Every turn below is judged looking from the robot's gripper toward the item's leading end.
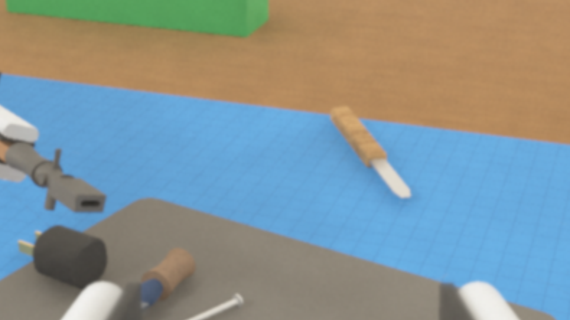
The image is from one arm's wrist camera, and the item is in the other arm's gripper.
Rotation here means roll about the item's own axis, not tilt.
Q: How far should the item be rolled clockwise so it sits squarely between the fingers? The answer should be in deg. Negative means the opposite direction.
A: -8
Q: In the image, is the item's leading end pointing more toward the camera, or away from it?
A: Toward
